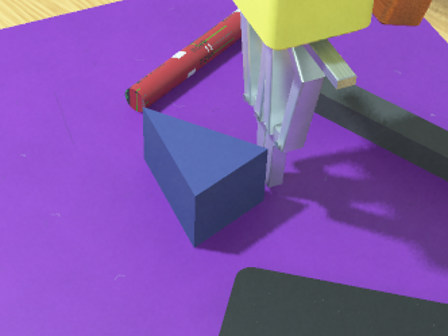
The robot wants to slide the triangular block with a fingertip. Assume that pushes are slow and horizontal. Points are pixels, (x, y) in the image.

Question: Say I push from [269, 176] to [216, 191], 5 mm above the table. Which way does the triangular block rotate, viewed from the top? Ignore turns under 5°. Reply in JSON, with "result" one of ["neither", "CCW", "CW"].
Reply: {"result": "CW"}
